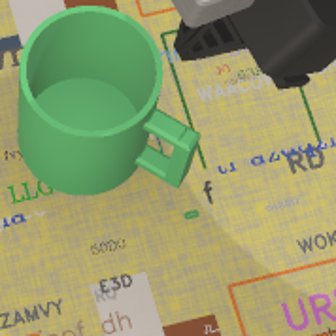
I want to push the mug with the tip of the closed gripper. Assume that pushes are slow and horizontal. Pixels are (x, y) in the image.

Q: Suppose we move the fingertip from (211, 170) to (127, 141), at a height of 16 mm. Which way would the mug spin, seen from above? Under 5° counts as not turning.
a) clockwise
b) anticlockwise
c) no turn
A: c
